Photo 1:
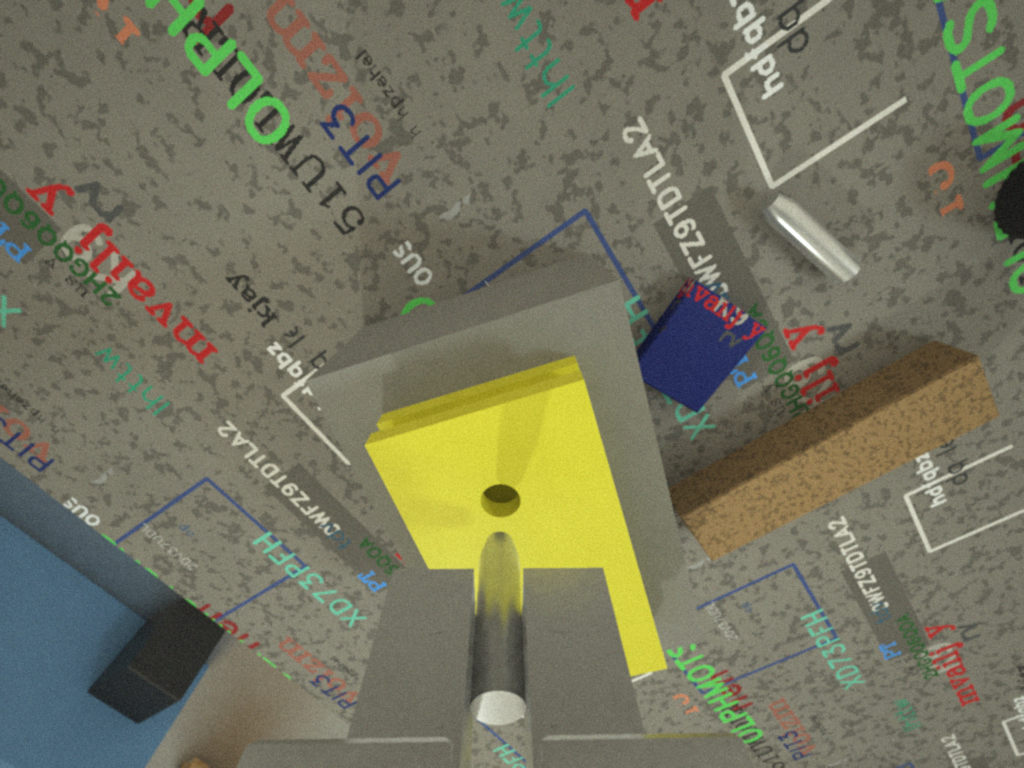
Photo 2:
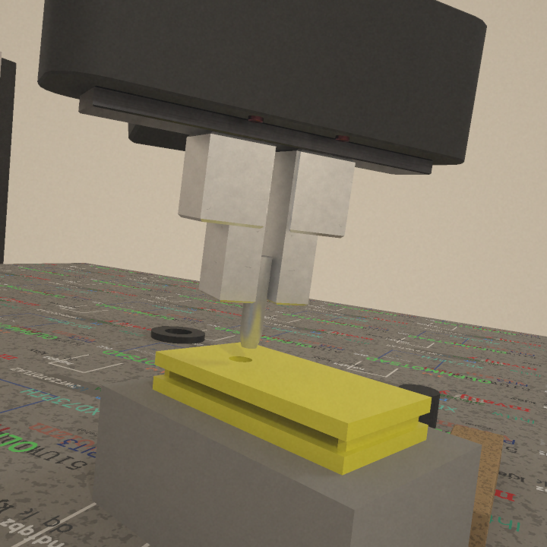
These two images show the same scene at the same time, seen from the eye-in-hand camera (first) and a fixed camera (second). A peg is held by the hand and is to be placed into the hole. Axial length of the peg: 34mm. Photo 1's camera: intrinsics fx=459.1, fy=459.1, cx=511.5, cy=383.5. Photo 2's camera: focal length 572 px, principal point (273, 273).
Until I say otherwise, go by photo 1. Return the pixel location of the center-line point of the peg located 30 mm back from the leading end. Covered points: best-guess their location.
(498, 679)
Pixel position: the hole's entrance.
(500, 501)
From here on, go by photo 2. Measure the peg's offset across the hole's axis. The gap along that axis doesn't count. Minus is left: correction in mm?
-3 mm
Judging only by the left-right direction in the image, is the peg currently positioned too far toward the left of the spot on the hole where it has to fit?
No
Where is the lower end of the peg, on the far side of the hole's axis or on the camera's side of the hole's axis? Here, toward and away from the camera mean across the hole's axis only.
camera's side
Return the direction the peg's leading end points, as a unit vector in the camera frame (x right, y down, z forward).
[-0.13, 0.99, 0.10]
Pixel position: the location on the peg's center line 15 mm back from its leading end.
(254, 307)
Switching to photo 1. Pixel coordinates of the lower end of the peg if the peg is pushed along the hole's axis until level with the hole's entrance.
(500, 522)
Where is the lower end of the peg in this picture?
(499, 541)
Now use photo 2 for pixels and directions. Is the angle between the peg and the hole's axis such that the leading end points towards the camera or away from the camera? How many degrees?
away, 1°
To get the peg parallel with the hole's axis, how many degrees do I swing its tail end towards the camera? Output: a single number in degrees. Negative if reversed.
-1
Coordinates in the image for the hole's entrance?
(240, 359)
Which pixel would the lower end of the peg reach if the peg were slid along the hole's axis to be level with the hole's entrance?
(247, 363)
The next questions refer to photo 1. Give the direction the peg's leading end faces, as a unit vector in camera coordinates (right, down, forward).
[-0.02, -0.42, 0.91]
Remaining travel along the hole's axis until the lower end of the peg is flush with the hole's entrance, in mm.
6 mm
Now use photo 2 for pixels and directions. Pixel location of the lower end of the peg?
(248, 346)
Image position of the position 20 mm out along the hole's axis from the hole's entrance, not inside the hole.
(245, 307)
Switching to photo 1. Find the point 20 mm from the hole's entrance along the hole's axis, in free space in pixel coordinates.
(498, 567)
